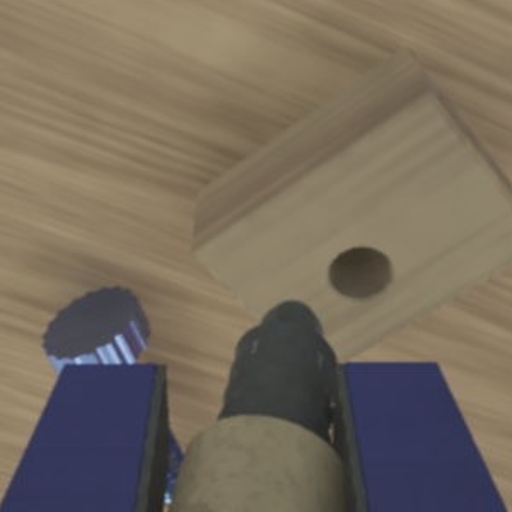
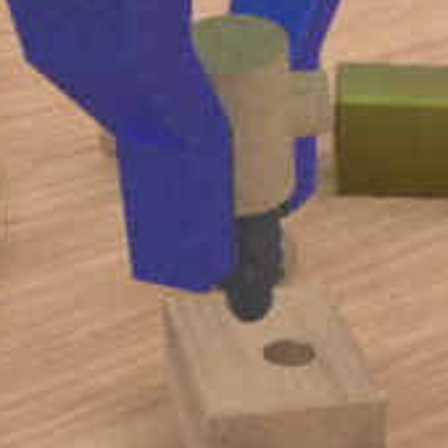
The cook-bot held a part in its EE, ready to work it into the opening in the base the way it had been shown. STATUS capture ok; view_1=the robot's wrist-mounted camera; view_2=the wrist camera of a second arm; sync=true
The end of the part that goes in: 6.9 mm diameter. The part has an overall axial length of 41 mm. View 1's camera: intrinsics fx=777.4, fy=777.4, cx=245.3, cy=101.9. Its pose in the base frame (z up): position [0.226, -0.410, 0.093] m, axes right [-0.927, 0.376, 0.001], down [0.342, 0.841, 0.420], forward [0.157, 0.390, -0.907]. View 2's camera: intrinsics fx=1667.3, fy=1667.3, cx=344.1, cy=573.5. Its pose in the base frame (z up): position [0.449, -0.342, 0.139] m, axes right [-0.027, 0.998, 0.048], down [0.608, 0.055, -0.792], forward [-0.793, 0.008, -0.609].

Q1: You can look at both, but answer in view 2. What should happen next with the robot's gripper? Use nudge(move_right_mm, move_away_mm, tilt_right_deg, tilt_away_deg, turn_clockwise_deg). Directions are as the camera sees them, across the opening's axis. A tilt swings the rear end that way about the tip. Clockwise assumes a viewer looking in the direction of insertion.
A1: nudge(5.6, 7.1, 4, 9, 0)
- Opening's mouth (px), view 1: (360, 274)
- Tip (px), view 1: (293, 317)
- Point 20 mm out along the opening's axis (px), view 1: (387, 399)
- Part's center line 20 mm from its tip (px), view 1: (266, 468)
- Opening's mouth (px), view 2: (288, 351)
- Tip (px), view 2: (250, 312)
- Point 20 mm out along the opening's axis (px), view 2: (292, 226)
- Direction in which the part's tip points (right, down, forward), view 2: [0.02, 0.69, 0.73]
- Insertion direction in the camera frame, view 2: [-0.05, 0.79, 0.61]
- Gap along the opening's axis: 10.2 mm
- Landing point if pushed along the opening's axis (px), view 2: (249, 375)
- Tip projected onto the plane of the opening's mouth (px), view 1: (289, 260)

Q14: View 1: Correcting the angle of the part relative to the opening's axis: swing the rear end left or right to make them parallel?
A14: Right

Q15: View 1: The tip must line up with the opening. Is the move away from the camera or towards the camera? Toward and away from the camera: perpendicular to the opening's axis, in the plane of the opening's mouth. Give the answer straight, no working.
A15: Away

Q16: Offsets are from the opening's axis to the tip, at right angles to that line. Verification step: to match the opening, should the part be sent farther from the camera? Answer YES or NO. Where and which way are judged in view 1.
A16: YES
